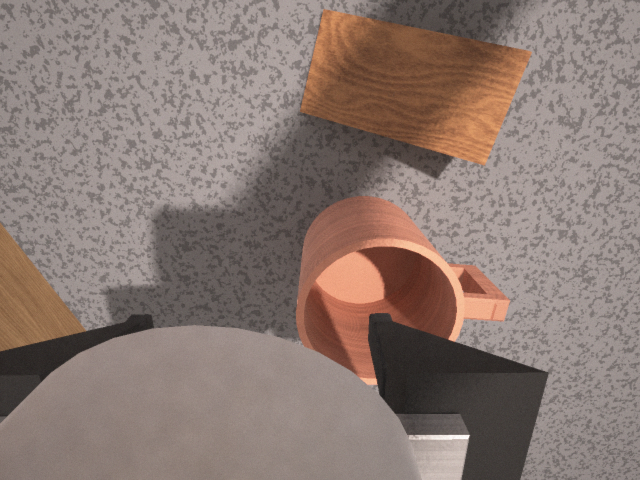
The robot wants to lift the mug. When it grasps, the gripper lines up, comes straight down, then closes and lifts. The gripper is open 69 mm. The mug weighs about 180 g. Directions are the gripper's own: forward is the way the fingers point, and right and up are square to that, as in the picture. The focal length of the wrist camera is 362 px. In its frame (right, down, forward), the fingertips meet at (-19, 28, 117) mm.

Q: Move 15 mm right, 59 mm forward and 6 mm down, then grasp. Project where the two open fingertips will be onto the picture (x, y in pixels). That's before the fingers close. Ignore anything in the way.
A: (239, 267) and (382, 267)

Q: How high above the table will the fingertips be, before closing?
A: 58 mm

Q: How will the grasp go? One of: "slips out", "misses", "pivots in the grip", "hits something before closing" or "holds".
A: holds

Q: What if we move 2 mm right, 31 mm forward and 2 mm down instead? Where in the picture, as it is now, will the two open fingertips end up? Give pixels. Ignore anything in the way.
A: (192, 287) and (362, 287)

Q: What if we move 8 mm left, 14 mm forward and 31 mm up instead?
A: (134, 224) and (342, 223)

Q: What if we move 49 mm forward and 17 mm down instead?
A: (204, 298) and (353, 297)

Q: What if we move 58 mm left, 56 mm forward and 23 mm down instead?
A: (93, 302) and (233, 302)

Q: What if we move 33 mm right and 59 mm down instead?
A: (266, 461) and (448, 460)

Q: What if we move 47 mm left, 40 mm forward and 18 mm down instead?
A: (94, 311) and (250, 310)

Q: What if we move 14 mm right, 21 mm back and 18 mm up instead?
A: (163, 316) and (437, 314)

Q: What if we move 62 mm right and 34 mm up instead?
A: (351, 226) and (587, 225)
